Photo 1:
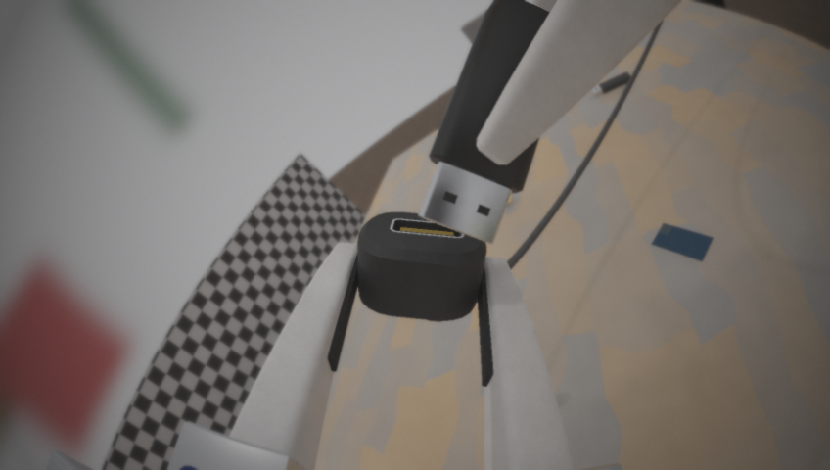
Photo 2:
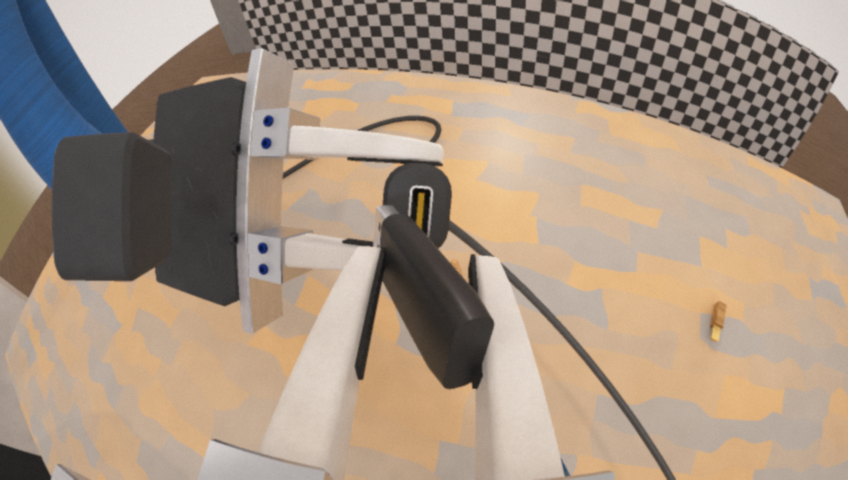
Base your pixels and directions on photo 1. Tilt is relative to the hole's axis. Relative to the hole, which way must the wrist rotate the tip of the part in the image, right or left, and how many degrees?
Right, 13 degrees
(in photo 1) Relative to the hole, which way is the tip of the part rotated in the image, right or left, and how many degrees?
Left, 13 degrees
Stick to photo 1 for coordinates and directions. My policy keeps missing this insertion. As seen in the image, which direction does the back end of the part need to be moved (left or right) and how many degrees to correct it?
Left, 13 degrees
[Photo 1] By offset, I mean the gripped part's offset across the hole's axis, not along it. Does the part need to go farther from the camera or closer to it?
Farther from the camera, by 9.5 mm.
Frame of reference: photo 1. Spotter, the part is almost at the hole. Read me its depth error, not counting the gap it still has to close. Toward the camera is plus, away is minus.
+9.5 mm
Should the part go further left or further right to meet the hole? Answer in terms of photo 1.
left
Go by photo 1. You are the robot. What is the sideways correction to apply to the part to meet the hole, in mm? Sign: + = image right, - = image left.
-5.5 mm
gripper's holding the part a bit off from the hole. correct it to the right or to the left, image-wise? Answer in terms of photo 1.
to the left
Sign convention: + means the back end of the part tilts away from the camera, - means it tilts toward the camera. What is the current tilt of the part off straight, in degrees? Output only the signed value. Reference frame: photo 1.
+26
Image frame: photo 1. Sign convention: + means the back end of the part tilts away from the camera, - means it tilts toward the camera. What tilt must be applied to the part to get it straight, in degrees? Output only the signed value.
-26
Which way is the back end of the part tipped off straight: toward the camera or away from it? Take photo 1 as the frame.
The back end is tipped away from the camera.
